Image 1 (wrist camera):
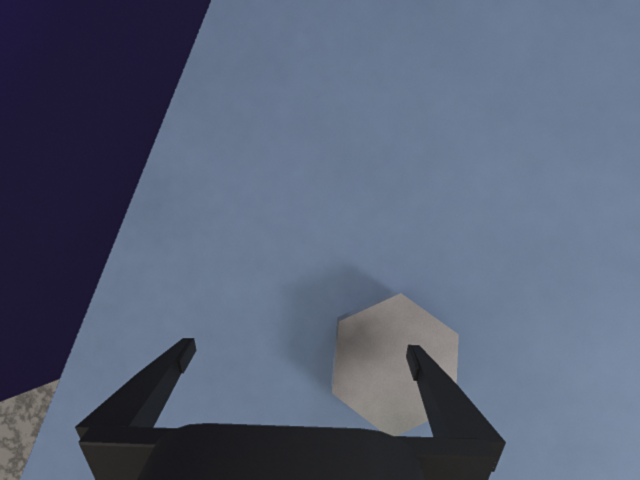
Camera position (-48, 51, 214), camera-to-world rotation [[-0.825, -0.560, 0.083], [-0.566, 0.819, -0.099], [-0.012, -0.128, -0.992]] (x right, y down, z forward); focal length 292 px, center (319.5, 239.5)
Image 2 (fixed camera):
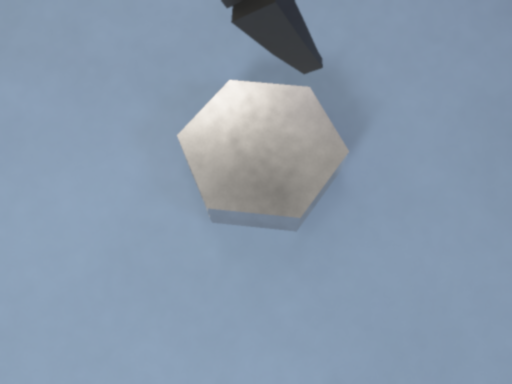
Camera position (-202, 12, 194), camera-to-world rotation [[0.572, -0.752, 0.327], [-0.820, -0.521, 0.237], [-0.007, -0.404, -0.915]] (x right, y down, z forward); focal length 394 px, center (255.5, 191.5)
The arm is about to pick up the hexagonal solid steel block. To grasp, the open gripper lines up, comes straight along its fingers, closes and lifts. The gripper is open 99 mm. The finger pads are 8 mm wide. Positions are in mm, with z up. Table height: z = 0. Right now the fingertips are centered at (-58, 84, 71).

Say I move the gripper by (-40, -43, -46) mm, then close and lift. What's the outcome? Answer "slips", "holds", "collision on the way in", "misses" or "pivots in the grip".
misses

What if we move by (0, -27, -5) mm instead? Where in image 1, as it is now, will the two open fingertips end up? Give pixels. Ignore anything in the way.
(233, 295) and (433, 300)

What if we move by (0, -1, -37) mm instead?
(224, 328) and (390, 333)

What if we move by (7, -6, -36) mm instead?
(219, 314) and (385, 319)

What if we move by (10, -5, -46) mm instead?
(219, 311) and (377, 316)

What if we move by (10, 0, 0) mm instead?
(178, 331) and (388, 337)

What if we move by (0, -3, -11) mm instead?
(208, 334) and (403, 340)
